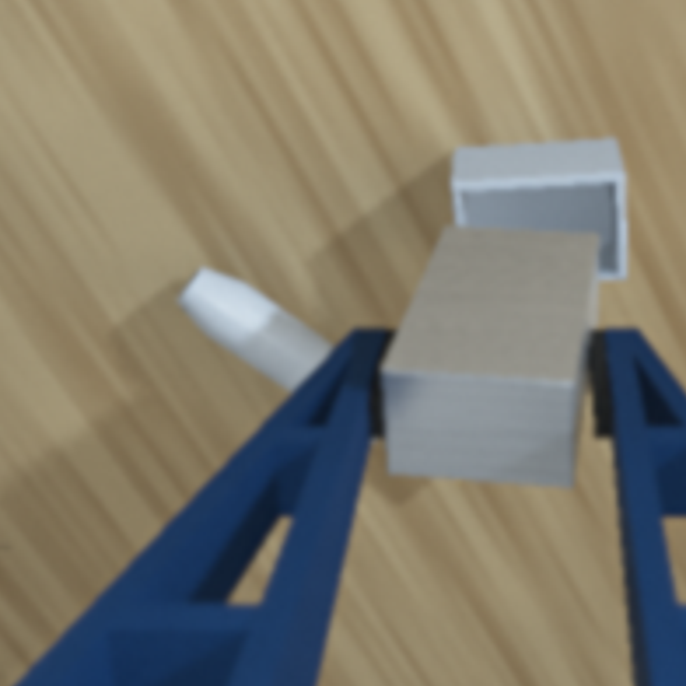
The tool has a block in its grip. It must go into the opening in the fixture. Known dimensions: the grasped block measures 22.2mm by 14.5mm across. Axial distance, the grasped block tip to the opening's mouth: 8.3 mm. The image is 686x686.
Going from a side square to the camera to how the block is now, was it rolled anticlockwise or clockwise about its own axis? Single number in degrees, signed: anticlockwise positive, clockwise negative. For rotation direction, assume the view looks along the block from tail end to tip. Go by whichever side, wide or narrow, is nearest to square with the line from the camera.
14.2

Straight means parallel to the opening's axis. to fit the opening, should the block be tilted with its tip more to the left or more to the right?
left

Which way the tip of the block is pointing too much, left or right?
It points too much to the right.

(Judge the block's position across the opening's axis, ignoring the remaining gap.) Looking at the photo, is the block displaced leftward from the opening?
Yes

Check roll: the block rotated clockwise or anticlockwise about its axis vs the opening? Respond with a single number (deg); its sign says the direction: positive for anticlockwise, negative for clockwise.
-3.0

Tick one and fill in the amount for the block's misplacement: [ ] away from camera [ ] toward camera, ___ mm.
Away from camera, 2 mm

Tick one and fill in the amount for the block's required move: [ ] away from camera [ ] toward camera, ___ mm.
Toward camera, 2 mm

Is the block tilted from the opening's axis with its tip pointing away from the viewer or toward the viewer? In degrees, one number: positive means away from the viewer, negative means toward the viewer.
0.7

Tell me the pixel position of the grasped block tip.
(522, 273)

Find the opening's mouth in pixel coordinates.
(541, 233)

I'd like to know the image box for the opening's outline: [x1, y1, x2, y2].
[460, 182, 618, 283]

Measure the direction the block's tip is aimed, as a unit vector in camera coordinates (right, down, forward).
[0.12, -0.36, 0.92]

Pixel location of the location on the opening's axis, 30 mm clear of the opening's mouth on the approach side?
(548, 340)

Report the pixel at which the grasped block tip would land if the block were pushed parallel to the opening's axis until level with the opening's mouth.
(521, 246)
